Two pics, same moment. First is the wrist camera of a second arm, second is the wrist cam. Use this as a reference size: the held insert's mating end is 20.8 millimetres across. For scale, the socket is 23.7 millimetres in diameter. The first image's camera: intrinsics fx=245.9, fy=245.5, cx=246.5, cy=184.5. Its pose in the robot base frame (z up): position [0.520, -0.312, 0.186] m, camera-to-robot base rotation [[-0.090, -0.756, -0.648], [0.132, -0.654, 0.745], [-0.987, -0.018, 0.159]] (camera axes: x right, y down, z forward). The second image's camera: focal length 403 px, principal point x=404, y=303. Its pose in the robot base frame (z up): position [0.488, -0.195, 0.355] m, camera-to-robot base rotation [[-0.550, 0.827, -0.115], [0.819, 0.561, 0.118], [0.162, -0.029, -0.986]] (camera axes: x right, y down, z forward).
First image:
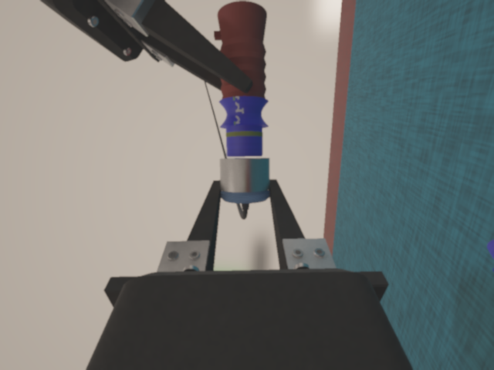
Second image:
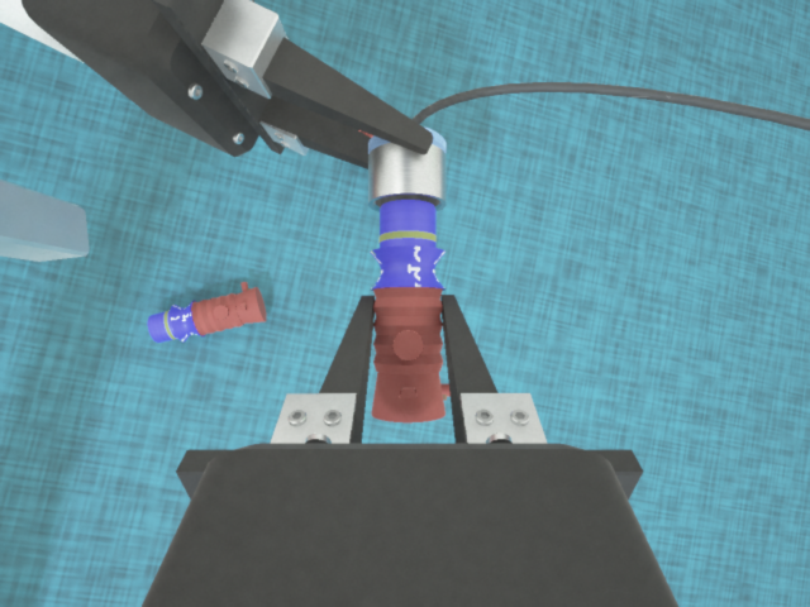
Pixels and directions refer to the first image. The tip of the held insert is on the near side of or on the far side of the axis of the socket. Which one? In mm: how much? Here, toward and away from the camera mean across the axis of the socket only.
far side, 0.1 mm
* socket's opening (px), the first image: x=244, y=158
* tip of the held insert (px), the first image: x=244, y=156
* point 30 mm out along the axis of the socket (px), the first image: x=243, y=104
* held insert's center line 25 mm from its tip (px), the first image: x=243, y=111
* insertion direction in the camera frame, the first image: [0.02, 0.99, 0.12]
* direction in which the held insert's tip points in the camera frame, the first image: [0.02, 0.99, 0.12]
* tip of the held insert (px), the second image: x=407, y=207
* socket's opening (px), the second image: x=407, y=205
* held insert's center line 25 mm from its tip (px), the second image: x=407, y=275
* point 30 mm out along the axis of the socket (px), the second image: x=407, y=286
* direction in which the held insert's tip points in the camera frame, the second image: [0.00, -1.00, 0.04]
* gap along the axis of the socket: 0.9 mm
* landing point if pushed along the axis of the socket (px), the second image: x=407, y=205
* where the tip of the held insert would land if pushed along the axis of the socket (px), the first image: x=244, y=158
